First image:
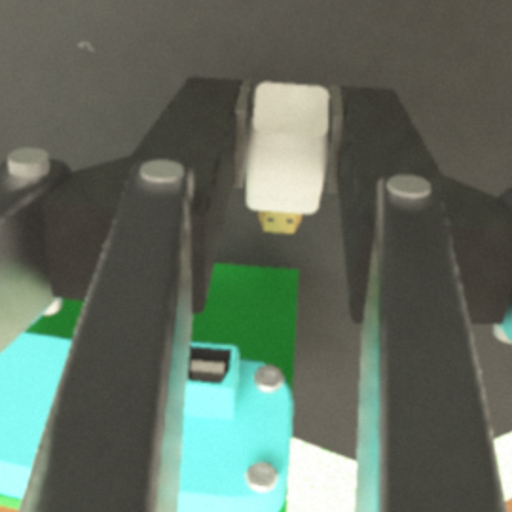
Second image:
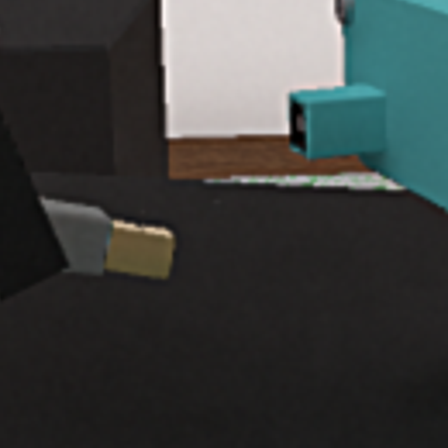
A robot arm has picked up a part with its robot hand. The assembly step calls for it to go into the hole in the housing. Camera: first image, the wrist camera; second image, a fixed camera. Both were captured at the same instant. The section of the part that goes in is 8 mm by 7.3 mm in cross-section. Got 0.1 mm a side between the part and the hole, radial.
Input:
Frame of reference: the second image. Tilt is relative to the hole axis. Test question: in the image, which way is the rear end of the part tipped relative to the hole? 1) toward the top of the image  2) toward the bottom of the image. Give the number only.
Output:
1
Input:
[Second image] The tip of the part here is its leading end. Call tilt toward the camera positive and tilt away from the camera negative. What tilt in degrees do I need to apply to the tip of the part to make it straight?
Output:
+2°
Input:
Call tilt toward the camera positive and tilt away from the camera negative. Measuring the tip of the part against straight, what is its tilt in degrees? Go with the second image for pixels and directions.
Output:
-2°
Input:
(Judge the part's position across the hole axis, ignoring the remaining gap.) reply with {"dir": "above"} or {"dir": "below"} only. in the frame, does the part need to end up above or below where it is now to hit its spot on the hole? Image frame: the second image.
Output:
{"dir": "above"}
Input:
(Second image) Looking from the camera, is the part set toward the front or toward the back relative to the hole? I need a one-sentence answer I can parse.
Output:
It is set toward the back.
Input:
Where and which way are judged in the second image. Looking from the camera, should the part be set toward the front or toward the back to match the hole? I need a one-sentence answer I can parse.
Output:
It should be set toward the front.
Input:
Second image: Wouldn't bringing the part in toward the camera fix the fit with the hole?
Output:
Yes
